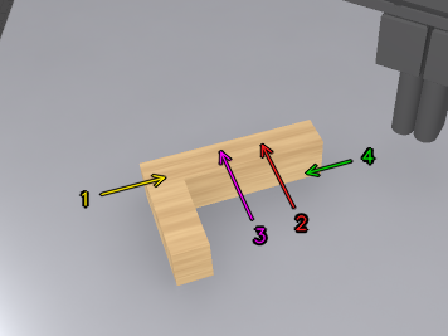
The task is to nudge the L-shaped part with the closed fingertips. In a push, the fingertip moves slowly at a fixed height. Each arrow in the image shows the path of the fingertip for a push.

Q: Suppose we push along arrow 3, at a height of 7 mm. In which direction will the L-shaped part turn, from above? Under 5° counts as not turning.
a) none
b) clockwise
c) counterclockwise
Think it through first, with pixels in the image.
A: The push goes from [252, 219] to [221, 152].
In the image, it goes mostly up.
The center of mass is at [217, 187]. Projected to the push's height, it's at [218, 194].
The push's line passes right of the center of mass.
Pushing up, right of the center of mass, turns it counterclockwise.
Answer: c
